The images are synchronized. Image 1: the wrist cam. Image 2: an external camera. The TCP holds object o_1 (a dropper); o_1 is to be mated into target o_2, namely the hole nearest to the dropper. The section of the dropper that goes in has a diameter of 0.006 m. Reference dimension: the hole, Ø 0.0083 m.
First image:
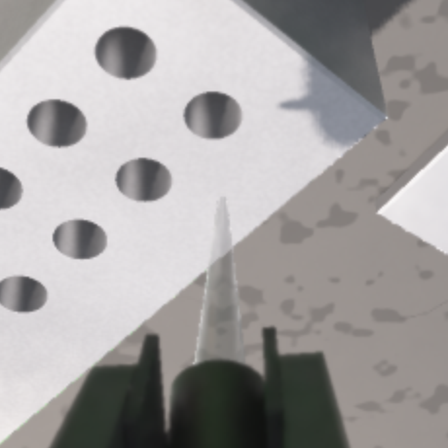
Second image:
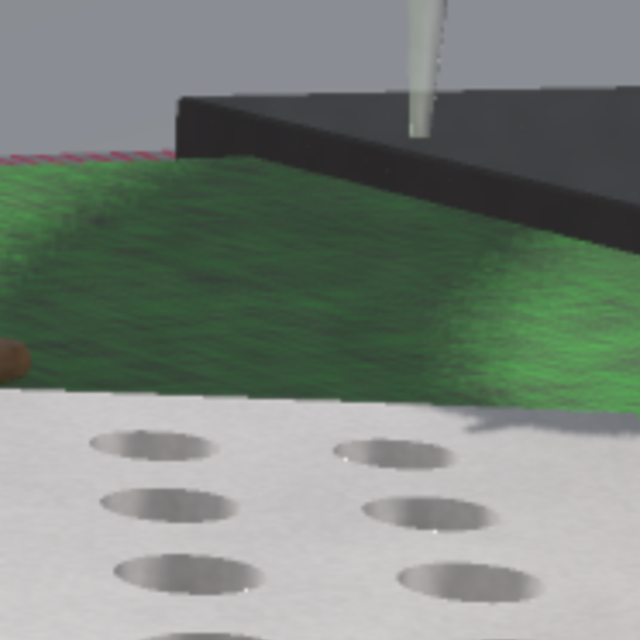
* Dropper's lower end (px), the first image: (222, 200)
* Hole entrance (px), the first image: (213, 115)
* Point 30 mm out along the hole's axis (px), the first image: (214, 260)
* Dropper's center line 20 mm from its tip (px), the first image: (220, 312)
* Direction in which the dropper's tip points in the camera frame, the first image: [-0.05, -0.66, 0.75]
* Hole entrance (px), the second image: (397, 454)
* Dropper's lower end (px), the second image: (419, 136)
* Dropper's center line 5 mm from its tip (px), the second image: (424, 52)
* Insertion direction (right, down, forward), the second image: [-0.07, 0.92, 0.39]
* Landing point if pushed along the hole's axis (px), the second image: (399, 449)
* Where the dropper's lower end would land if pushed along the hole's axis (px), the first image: (220, 111)
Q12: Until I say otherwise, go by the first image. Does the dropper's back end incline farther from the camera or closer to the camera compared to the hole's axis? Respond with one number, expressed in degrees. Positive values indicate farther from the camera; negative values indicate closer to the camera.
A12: 0
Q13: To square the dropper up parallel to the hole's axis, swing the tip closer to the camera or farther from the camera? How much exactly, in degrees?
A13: 0°
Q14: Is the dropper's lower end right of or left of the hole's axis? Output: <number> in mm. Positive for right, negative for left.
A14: 1.1
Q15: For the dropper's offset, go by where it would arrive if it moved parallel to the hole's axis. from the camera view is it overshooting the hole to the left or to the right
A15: to the right
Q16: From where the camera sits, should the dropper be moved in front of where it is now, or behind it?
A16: behind
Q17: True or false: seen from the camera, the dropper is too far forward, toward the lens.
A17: True
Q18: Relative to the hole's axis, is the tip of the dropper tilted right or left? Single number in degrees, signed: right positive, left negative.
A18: 1
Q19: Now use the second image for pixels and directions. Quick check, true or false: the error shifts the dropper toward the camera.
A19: False
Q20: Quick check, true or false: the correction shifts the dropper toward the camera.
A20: True
